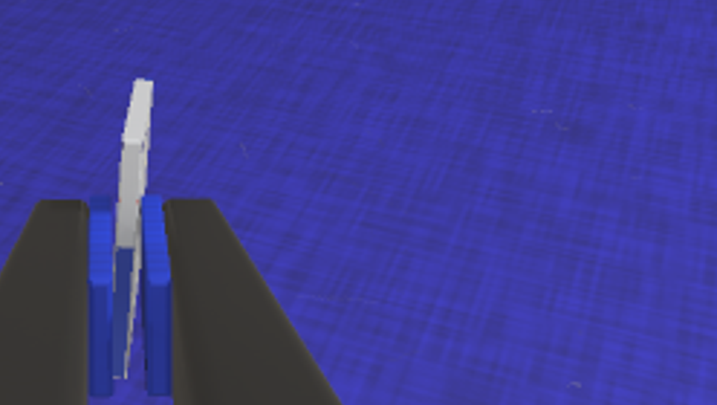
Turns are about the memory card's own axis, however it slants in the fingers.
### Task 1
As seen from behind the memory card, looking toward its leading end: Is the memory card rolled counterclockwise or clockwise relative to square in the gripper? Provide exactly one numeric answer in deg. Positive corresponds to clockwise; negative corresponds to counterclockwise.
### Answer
4
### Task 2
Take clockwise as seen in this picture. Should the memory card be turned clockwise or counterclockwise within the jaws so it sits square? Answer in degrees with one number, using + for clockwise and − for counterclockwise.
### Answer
-4
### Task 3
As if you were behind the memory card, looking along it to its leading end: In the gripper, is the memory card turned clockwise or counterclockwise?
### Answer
clockwise
